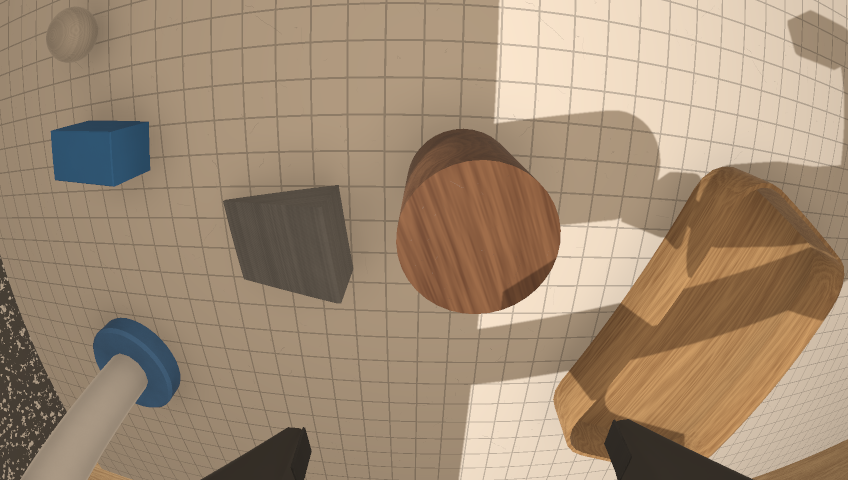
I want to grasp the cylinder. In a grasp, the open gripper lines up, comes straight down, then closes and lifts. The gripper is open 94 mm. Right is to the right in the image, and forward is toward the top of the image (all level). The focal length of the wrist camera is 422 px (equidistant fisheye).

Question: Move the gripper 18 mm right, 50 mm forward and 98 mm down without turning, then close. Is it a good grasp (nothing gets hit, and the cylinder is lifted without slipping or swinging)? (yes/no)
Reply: yes

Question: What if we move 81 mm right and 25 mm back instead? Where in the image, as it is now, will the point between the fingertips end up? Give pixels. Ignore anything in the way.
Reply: [668, 463]

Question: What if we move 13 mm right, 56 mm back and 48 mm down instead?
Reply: [477, 441]
